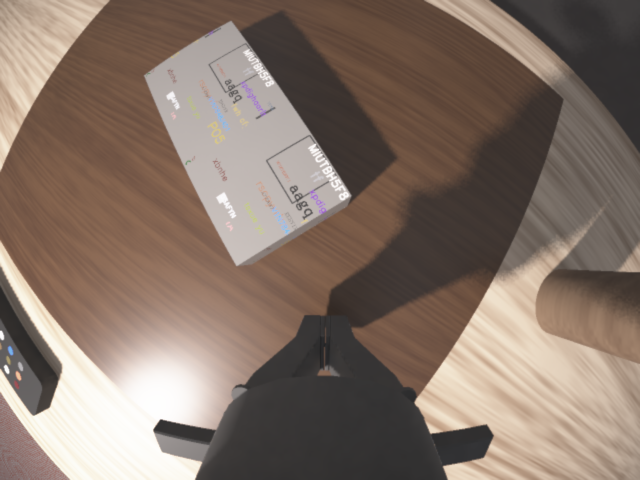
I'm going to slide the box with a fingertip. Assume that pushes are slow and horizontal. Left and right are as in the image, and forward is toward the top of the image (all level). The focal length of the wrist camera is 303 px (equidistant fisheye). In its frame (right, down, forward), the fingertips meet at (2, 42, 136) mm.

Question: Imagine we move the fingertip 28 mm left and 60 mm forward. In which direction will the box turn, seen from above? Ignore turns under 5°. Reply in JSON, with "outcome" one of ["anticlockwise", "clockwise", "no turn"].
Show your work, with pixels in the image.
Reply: The push goes from (325, 331) to (264, 201).
In the image, it goes mostly up.
The center of mass is at (236, 132).
The push's line passes through the center of mass.
Pushing up, through the center of mass, slides it with almost no turn.
Answer: {"outcome": "no turn"}

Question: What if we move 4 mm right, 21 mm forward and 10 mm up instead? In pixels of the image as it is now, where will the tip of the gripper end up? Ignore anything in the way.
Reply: (333, 288)
